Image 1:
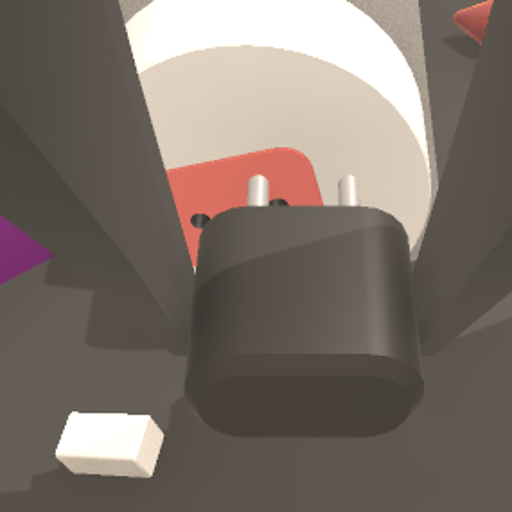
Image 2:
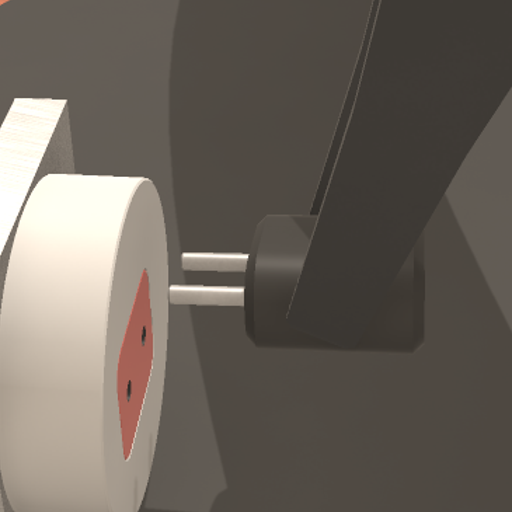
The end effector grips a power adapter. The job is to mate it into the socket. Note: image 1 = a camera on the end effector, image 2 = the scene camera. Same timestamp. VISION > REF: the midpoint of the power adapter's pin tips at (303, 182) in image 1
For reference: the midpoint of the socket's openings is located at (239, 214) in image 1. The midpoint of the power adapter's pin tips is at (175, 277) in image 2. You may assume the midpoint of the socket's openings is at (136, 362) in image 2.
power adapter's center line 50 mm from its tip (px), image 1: (304, 370)
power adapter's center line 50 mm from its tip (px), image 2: (388, 283)
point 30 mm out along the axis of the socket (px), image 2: (265, 371)
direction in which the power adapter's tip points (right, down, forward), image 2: [-0.98, -0.01, 0.19]
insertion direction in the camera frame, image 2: [-0.98, -0.04, 0.19]
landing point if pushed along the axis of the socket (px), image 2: (147, 275)
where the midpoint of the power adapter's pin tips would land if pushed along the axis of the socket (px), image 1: (303, 160)
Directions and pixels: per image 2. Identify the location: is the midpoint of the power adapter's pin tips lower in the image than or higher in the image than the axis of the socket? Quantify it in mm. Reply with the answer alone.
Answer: higher, 21 mm
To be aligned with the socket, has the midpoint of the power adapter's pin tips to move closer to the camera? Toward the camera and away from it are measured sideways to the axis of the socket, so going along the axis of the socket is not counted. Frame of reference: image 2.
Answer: yes
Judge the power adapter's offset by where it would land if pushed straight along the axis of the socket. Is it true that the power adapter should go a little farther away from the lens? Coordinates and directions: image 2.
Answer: No
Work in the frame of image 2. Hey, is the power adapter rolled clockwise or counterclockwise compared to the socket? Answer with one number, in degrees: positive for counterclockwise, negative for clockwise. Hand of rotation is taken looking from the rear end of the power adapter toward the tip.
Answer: -14
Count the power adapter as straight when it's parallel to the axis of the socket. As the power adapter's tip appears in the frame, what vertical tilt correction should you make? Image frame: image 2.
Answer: Tip tilted up
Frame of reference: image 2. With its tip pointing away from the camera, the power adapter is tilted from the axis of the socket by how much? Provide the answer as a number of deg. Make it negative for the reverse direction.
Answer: 1
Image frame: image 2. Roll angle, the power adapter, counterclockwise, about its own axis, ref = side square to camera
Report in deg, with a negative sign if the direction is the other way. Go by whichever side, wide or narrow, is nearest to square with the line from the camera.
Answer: 25
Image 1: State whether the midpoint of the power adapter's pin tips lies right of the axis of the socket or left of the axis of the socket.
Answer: right
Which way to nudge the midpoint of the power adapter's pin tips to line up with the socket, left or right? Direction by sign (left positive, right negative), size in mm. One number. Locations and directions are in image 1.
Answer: 14
